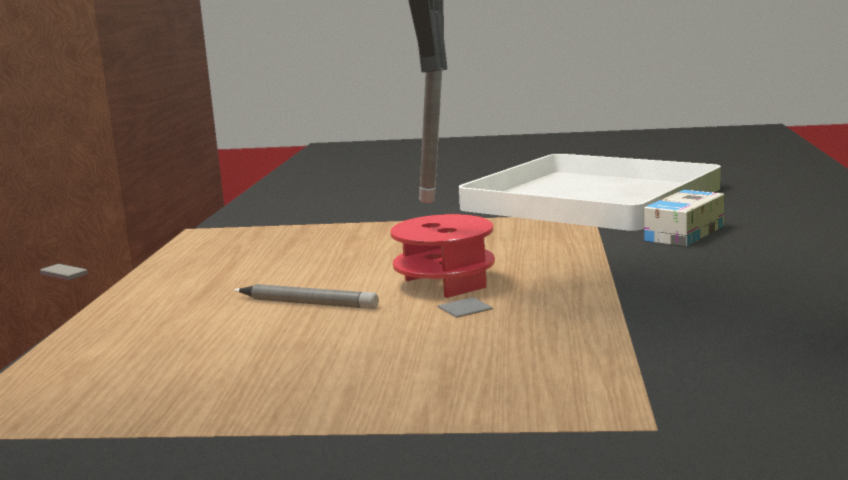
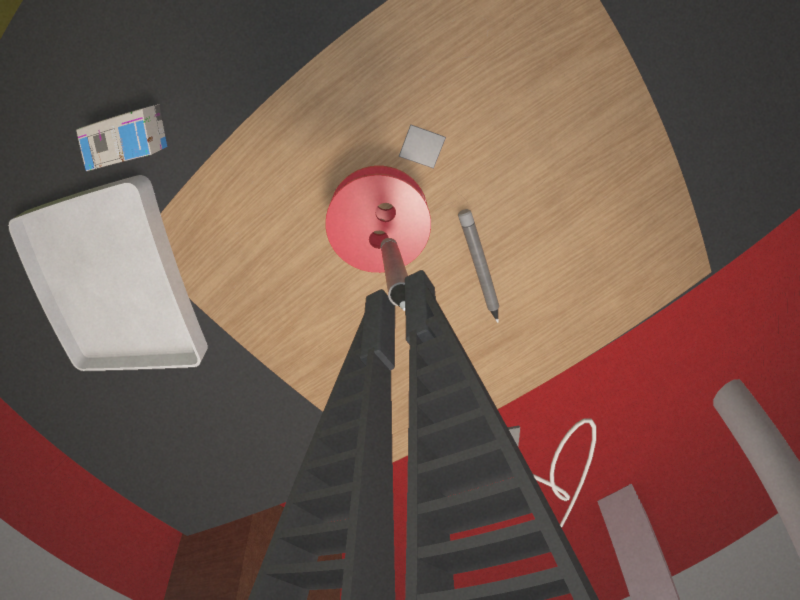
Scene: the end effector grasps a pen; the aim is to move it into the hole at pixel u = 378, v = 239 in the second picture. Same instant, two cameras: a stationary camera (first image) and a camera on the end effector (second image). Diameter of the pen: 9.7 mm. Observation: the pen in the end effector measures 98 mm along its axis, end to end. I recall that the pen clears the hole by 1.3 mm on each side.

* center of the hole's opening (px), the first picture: [431, 225]
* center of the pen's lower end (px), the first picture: [426, 200]
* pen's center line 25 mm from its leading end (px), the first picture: [429, 162]
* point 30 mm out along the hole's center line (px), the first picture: [428, 178]
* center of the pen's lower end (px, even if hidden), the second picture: [389, 245]
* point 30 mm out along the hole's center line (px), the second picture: [378, 261]
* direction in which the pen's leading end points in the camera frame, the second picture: [-0.08, -0.35, 0.93]
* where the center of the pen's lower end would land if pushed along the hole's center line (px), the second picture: [388, 233]
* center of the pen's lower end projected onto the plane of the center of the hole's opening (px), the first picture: [428, 228]
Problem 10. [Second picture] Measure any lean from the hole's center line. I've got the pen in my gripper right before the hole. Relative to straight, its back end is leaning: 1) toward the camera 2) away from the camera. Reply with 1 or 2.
1
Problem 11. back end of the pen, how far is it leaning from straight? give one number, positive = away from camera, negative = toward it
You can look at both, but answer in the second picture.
-11.5°
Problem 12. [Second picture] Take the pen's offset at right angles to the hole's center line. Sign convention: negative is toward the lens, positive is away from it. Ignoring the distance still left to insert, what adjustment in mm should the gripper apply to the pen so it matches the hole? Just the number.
3.9
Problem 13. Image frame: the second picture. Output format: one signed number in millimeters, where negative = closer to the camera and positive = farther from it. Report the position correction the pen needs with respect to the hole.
3.9
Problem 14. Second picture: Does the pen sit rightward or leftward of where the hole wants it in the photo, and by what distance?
Rightward, 6.0 mm
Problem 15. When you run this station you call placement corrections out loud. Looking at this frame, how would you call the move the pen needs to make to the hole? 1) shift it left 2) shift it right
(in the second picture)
1
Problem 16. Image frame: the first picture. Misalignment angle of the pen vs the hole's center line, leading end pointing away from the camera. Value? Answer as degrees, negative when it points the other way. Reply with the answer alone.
10.1
